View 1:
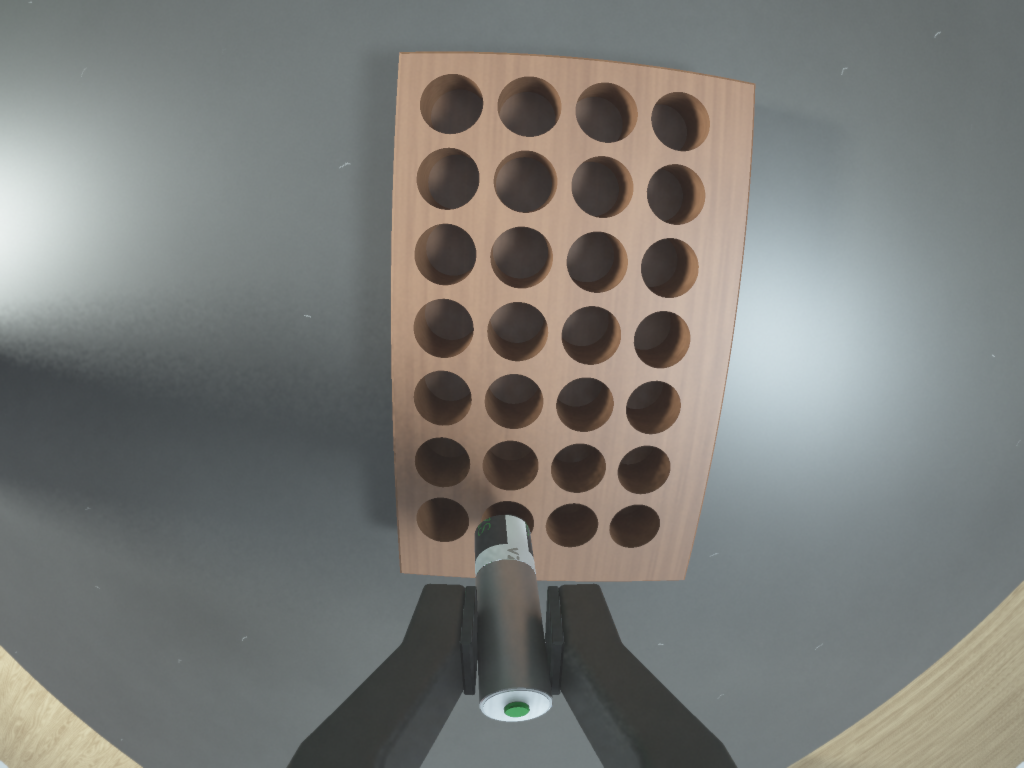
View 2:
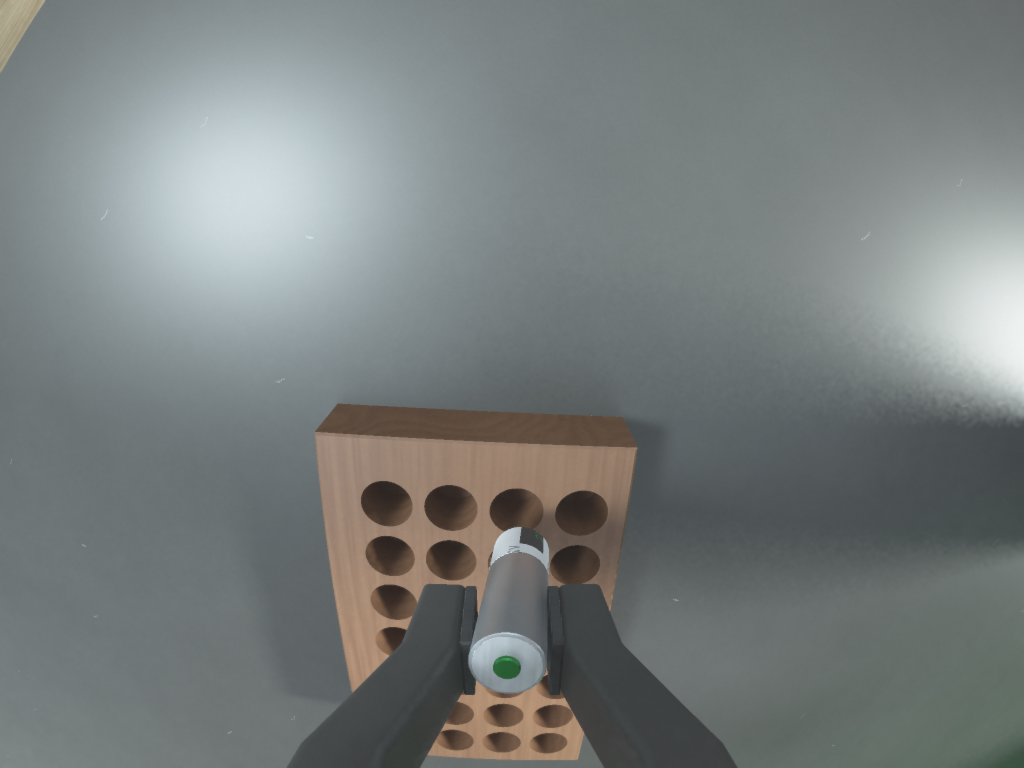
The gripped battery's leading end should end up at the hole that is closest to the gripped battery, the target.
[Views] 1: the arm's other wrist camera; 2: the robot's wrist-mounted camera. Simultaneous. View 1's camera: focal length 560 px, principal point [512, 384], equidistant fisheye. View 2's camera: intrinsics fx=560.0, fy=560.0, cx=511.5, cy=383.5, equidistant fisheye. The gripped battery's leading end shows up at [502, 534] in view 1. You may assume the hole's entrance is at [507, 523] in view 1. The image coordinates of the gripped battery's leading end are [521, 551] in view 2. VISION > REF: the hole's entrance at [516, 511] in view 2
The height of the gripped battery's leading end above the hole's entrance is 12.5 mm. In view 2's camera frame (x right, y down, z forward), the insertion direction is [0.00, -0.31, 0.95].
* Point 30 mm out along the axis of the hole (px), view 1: [506, 591]
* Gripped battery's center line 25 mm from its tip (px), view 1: [508, 610]
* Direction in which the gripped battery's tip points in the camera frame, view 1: [-0.07, -0.48, 0.88]
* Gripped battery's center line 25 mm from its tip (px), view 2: [515, 598]
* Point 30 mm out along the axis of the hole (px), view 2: [517, 578]
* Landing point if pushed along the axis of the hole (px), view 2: [520, 525]
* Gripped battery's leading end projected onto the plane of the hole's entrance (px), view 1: [503, 509]

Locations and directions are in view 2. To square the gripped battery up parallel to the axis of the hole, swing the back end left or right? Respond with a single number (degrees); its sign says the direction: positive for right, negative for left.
4

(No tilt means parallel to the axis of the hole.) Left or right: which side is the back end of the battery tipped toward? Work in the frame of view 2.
Left

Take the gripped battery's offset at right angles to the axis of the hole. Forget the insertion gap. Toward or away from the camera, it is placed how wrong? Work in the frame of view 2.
Too far away from the camera

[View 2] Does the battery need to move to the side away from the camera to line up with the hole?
No

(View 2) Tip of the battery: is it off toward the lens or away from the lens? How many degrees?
Away from the lens, 10°

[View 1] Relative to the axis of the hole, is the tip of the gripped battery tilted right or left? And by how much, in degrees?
4° left

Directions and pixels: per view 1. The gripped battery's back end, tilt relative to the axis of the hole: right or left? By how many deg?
4° right

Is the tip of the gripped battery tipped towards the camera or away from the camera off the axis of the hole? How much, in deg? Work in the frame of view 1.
10° towards
